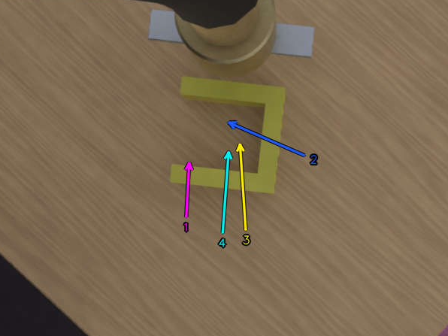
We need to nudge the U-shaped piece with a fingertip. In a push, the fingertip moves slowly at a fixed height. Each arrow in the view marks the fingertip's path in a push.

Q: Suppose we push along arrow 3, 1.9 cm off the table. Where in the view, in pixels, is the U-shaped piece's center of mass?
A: (239, 137)

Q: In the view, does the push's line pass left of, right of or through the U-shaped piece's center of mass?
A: Through it

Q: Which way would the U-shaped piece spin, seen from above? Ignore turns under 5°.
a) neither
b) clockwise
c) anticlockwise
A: a
